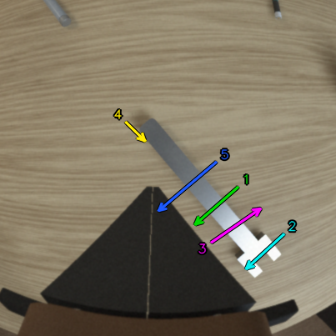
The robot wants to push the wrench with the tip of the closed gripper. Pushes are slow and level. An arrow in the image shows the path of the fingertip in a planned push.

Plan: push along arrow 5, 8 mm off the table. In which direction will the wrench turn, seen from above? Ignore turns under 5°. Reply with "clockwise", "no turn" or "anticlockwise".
anticlockwise

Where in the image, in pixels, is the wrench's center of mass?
(221, 213)

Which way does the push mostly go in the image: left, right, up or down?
left

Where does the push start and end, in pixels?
From (216, 162) to (158, 210)
